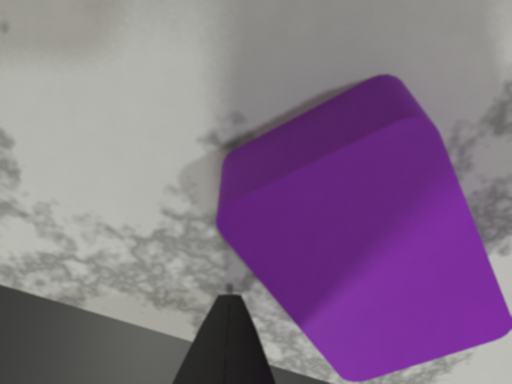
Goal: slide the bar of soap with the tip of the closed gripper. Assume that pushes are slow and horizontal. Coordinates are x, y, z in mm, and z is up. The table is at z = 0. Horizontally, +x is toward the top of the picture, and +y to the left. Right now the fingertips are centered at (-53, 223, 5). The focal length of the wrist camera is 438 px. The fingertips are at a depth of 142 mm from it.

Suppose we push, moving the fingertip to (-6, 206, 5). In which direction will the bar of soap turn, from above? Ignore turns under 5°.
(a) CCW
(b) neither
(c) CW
c
